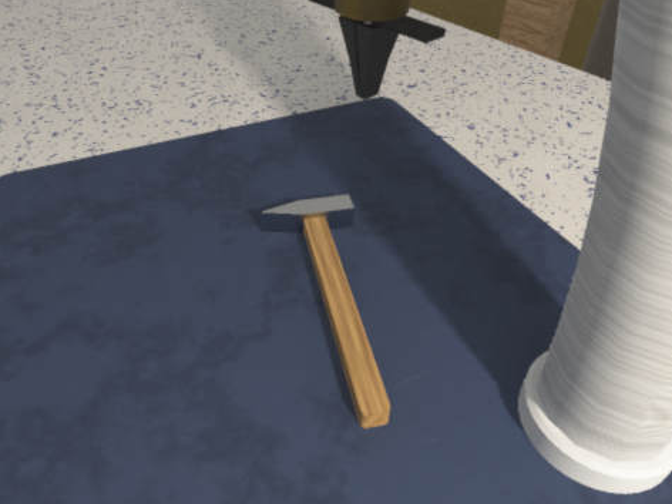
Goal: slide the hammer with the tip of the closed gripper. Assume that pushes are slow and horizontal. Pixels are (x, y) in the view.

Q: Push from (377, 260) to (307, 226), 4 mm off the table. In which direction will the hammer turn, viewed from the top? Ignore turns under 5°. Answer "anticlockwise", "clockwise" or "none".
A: clockwise
